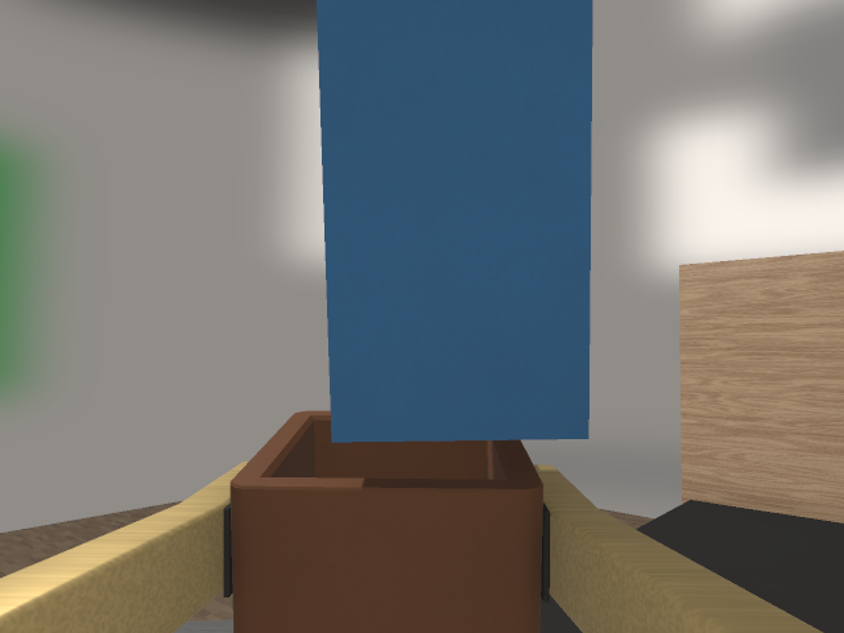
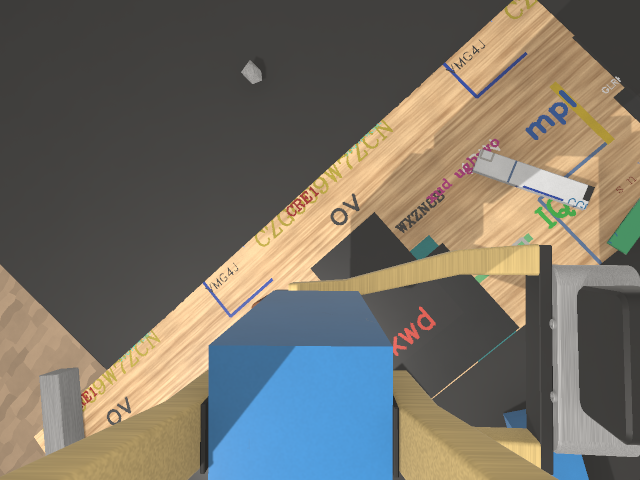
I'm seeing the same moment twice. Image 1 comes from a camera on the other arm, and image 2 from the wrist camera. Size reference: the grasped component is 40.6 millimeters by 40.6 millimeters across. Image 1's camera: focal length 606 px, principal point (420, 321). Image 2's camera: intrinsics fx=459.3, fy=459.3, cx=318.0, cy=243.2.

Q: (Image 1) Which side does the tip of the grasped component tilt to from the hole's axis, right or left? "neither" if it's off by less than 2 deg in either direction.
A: neither

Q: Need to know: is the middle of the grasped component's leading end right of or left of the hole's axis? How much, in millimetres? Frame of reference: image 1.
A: Right, 12 mm

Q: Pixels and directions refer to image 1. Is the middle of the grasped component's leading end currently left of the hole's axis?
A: No

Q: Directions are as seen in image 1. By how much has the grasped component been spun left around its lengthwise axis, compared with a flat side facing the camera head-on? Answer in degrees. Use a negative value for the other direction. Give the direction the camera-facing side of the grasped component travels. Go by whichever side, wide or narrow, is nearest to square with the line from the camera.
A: -2

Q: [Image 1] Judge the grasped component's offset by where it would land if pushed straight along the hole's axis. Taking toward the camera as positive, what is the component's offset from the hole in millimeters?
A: 7 mm

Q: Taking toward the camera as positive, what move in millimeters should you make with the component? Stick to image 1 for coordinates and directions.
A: -7 mm
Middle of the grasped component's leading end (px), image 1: (454, 409)
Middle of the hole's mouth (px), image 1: (394, 441)
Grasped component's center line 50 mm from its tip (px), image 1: (451, 141)
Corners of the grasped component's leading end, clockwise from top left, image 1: (361, 388), (542, 385), (588, 439), (331, 442)
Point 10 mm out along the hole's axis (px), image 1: (394, 393)
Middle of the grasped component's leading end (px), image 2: (315, 333)
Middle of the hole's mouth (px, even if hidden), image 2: (303, 354)
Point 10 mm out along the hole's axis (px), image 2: (301, 359)
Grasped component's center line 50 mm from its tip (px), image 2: (311, 359)
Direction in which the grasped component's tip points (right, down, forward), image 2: [0.02, 0.00, 1.00]
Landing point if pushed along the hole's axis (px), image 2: (316, 330)
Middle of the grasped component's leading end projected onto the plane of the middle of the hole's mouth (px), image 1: (454, 451)

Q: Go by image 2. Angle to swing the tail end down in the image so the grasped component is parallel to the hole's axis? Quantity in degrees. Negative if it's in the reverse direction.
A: -1
